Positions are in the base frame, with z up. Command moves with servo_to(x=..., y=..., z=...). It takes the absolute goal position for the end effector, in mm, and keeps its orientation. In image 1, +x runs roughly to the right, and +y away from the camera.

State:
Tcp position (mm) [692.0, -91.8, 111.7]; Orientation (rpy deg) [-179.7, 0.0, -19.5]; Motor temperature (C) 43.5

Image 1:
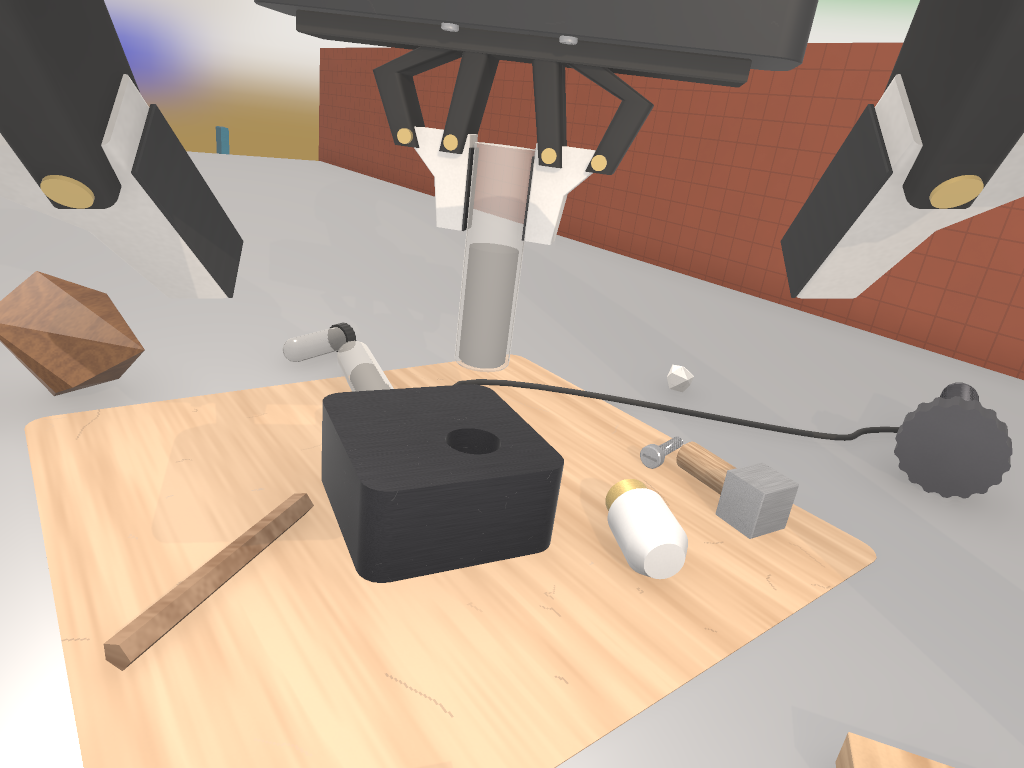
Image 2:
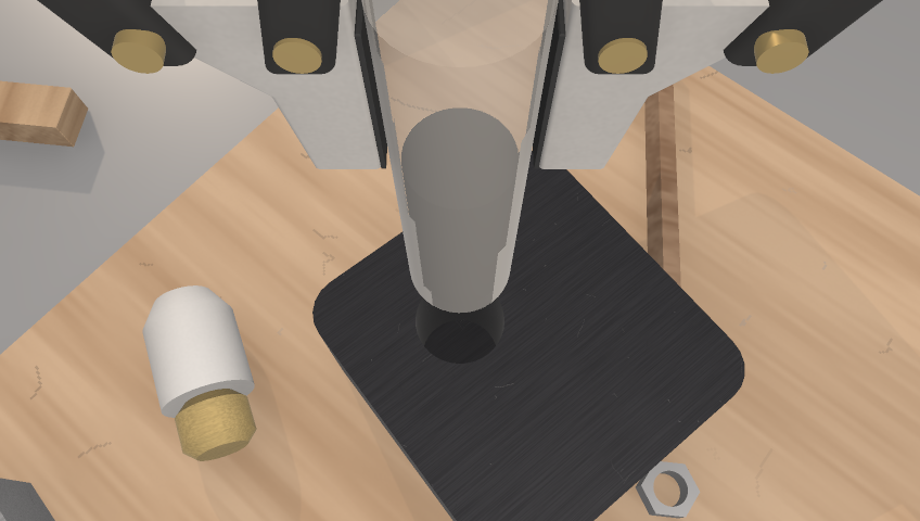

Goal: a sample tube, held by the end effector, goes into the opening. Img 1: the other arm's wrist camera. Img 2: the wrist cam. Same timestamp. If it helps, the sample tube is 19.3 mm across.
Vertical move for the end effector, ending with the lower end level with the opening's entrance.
servo_to(x=692.0, y=-91.8, z=80.6)
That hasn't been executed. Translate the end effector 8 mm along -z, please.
servo_to(x=692.0, y=-91.8, z=103.7)
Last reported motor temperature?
43.5 C
